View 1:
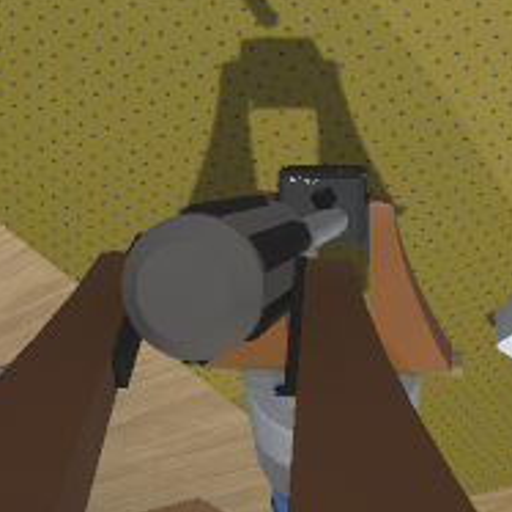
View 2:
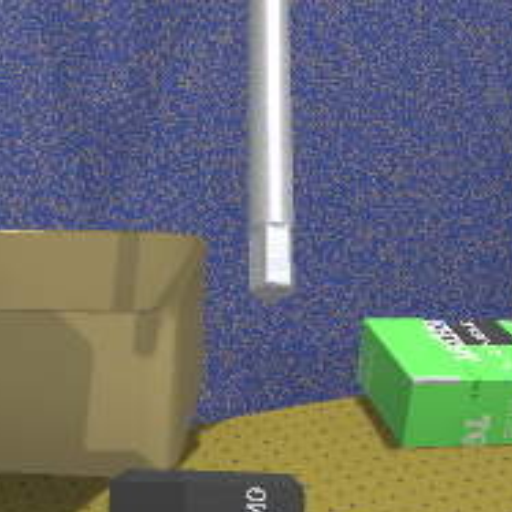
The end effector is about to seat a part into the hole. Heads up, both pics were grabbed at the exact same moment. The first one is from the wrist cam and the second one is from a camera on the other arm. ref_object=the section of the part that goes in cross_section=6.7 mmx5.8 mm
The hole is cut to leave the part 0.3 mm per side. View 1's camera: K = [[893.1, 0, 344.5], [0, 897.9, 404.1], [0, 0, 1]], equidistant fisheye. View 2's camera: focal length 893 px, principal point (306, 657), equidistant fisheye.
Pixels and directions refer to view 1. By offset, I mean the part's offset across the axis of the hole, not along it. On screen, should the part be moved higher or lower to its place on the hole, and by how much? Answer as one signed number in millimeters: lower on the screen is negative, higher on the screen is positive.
+3.0 mm
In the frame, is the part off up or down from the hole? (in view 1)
down
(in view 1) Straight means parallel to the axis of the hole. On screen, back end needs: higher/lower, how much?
Lower, 3°
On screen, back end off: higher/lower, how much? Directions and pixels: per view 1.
Higher, 3°
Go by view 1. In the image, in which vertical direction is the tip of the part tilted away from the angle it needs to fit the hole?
Down
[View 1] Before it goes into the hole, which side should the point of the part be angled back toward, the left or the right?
It should be angled back toward the left.
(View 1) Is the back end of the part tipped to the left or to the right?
left
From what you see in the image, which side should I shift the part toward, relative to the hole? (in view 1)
The left
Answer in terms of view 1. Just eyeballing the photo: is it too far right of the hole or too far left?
It's too far right.
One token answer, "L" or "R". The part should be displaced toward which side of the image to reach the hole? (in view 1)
L
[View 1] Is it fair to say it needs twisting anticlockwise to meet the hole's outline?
No
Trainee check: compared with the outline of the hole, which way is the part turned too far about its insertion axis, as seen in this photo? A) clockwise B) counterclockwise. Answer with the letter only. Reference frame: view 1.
B
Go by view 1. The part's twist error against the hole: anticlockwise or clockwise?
The twist error is anticlockwise.
